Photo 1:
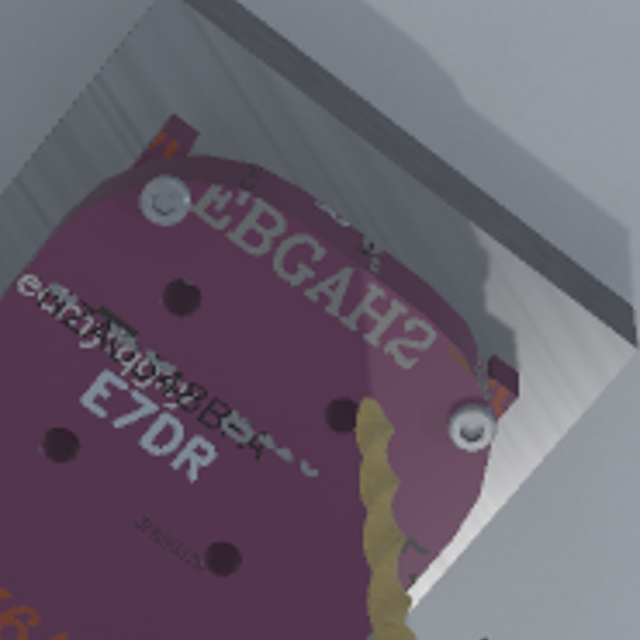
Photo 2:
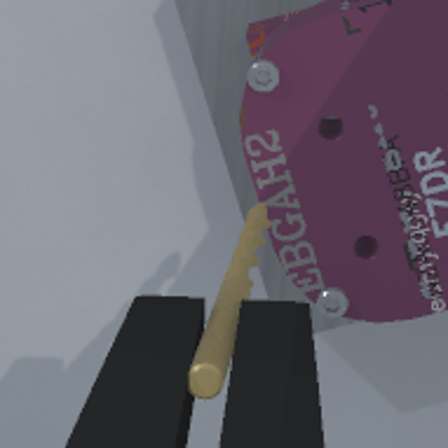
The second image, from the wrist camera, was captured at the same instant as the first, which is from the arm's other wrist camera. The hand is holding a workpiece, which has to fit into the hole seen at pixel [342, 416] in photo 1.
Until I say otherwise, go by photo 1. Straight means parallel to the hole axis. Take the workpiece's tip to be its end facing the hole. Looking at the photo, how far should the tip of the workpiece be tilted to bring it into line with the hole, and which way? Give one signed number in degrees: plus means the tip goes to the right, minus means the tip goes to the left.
8°
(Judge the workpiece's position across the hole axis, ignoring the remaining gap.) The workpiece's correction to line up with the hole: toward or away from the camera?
Away
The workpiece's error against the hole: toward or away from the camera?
Toward
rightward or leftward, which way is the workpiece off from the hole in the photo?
rightward
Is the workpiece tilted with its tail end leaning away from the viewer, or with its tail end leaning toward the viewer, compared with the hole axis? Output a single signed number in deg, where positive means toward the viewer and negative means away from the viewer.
-5
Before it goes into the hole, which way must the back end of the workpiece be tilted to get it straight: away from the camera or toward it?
The back end must be tilted 5° toward the camera.
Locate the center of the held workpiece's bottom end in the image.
(373, 412)
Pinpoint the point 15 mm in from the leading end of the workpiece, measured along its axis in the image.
(382, 515)
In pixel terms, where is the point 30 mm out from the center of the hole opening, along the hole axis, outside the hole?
(308, 576)
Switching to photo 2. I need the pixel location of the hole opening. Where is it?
(331, 128)
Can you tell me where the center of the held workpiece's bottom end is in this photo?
(261, 214)
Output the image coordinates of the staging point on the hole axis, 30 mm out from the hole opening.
(326, 223)
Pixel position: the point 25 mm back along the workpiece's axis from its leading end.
(240, 276)
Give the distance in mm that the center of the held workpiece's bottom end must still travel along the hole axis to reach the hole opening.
18.0 mm
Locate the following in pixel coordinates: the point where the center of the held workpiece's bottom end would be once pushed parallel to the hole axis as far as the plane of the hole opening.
(269, 158)
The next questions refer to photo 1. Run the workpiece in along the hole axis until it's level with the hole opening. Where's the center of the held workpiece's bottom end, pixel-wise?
(388, 329)
